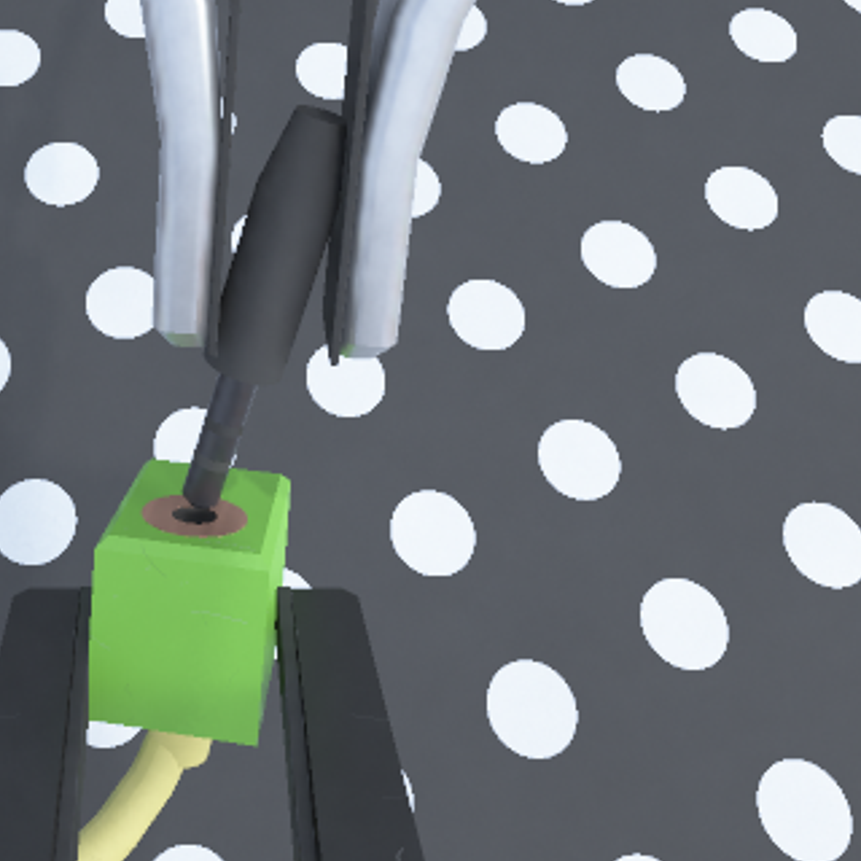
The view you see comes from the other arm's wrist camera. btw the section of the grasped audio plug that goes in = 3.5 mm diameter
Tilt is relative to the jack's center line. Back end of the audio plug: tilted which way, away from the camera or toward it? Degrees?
Toward the camera, 10°
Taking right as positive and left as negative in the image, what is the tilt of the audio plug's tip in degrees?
-13°
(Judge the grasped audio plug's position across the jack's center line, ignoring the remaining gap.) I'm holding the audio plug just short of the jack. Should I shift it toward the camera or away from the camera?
I should shift it toward the camera.
